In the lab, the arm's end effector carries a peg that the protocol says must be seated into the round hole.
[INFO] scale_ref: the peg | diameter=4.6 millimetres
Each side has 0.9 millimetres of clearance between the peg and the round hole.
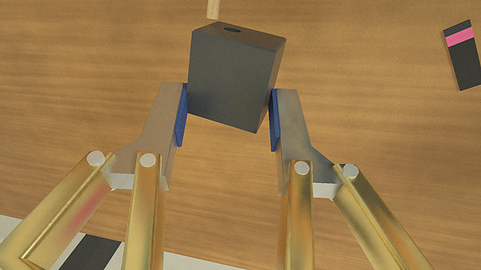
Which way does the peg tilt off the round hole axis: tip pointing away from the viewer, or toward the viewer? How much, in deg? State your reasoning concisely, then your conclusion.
If it were straight, the peg would be seen about 80° from end-on
It's seen about 88° from end-on
Its tail end leans 88 - 80 = 8° away from the viewer, so its tip points toward the viewer
Final answer: toward, 8°
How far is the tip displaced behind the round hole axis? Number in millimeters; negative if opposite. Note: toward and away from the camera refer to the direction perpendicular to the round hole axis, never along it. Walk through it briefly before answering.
Tip at (212, 18), round hole at (232, 29)
Gap along the axis ≈ 1.1 mm
Pushed straight in, it lands at (211, 21)
Its miss has a component of 4.2 px away from the viewer
Scale that way ≈ 0.53 px/mm
Offset = 4.2 / 0.53 = 7.9 mm
Final answer: 7.9
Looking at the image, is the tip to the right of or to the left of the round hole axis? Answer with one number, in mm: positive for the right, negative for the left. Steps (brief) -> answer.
Tip at (212, 18), round hole at (232, 29)
Gap along the axis ≈ 1.1 mm
Pushed straight in, it lands at (211, 21)
Its miss has a component of 21.6 px to the left
Scale that way ≈ 2.65 px/mm
Offset = 21.6 / 2.65 = 8.2 mm
Final answer: -8.2
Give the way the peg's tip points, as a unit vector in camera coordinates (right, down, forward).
[-0.16, 0.91, 0.39]
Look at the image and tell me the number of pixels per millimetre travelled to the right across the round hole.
2.7
